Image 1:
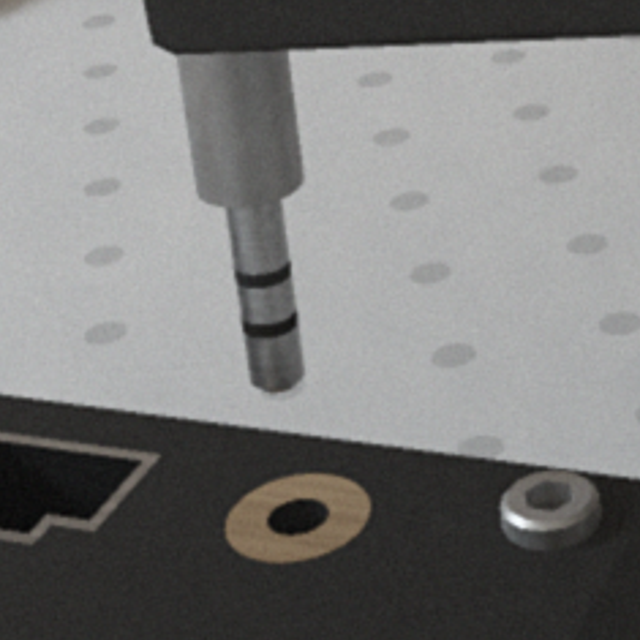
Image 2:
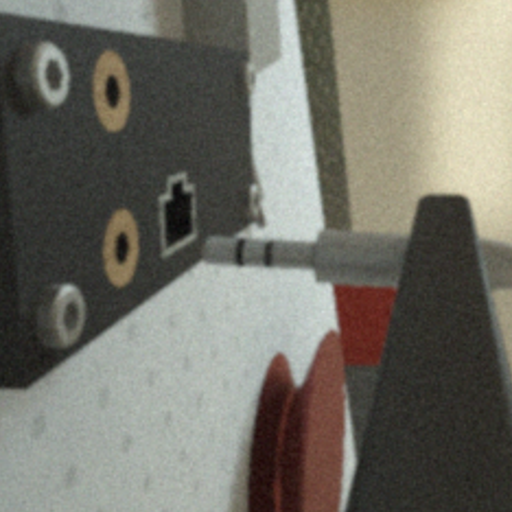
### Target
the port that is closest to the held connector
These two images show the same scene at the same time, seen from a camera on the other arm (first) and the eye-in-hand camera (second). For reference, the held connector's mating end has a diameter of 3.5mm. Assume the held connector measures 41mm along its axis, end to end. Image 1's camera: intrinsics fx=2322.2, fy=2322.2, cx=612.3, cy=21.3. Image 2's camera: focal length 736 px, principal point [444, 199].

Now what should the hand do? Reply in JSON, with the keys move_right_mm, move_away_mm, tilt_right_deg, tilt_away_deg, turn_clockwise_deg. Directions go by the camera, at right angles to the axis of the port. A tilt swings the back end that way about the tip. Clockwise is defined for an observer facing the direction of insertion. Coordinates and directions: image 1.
{"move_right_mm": -0.3, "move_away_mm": 0.0, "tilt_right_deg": -2, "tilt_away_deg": -2, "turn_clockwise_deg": 0}
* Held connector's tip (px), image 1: [278, 382]
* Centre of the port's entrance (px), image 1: [298, 517]
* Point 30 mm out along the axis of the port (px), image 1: [225, 104]
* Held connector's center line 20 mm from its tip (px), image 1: [237, 94]
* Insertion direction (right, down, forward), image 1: [0.09, 0.91, 0.40]
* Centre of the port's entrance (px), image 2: [121, 247]
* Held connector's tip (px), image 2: [204, 250]
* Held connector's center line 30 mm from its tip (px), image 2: [449, 263]
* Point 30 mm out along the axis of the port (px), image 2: [366, 250]
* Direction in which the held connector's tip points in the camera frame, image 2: [-1.00, -0.05, 0.00]
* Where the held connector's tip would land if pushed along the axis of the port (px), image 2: [120, 249]
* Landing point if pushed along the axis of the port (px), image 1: [302, 516]
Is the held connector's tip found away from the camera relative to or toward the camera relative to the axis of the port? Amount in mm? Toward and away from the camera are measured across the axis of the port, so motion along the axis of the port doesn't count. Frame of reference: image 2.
Toward, 0.2 mm
